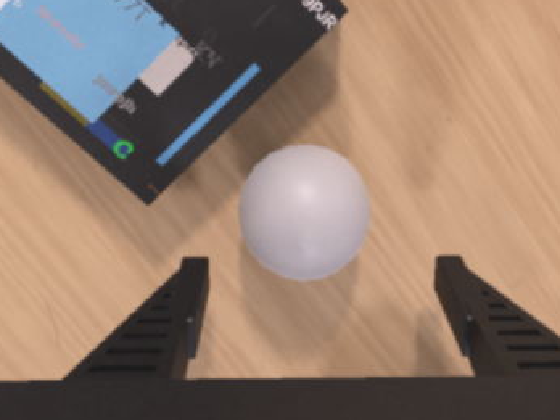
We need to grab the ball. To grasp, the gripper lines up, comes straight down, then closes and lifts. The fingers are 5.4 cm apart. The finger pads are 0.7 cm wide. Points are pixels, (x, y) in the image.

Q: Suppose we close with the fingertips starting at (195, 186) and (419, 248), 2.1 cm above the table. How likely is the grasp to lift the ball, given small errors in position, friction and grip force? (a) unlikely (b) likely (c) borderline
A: c
